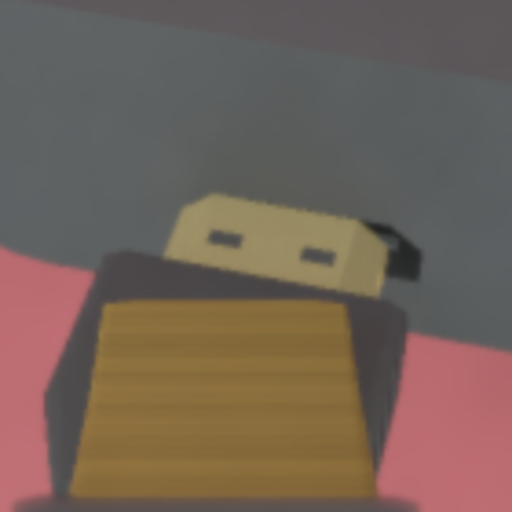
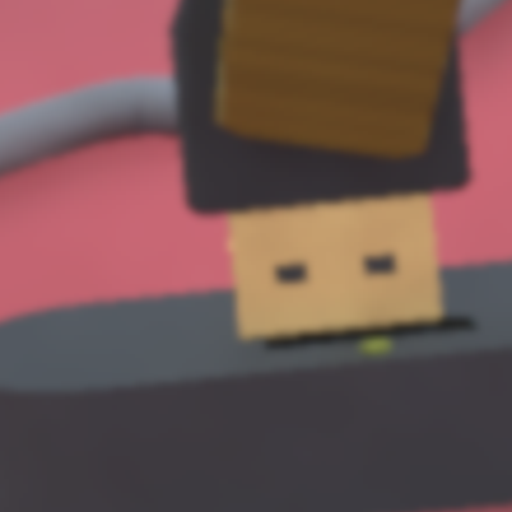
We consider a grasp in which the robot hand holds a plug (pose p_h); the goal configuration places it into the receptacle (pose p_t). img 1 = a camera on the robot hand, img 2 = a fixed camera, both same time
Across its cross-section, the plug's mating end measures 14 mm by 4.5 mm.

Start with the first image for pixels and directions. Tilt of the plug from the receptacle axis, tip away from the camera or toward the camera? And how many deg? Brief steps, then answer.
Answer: Tip at [284, 229]
10 mm back along its center line: [249, 333]
If it were straight, that would be at [249, 344]
The difference has a component of 9.6 px toward the camera
At about 9.48 px/mm, that's 9.6 / 9.48 = 1.0 mm
Its tail end leans asin(1.0 / 10) = 6° that way, so its tip points away from the camera
So: Away, 6°
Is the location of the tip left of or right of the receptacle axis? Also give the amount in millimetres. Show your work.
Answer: Tip at [284, 229], receptacle at [314, 237]
Gap along the axis ≈ 0.4 mm
Pushed straight in, it lands at [285, 226]
Its miss has a component of 31.1 px left
Scale that way ≈ 14.89 px/mm
Offset = 31.1 / 14.89 = 2.1 mm
So: Left, 2.1 mm
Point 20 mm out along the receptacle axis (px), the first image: [243, 477]
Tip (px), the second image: [339, 326]
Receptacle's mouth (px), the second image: [369, 330]
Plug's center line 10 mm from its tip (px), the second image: [326, 183]
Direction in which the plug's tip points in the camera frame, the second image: [0.09, 1.00, 0.00]
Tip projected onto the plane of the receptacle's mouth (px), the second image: [340, 331]
